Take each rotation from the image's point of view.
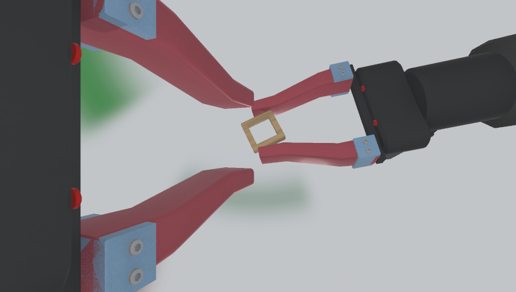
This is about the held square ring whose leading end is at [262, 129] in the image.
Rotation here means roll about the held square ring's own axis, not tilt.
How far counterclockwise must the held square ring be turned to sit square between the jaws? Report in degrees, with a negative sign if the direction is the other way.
-15
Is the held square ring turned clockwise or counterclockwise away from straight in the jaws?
Counterclockwise
